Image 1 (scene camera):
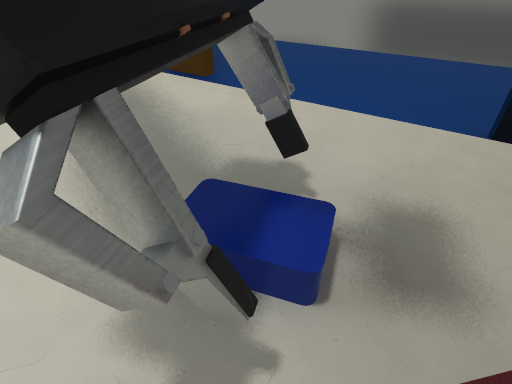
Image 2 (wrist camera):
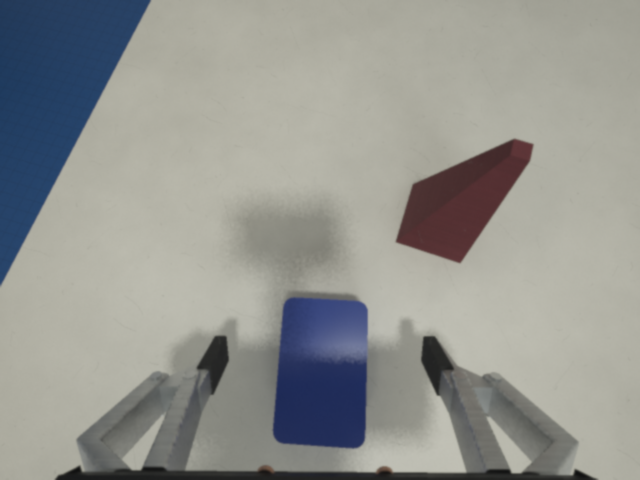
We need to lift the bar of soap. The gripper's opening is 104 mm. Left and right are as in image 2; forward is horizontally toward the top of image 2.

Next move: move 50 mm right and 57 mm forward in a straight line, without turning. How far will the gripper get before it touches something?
All the way
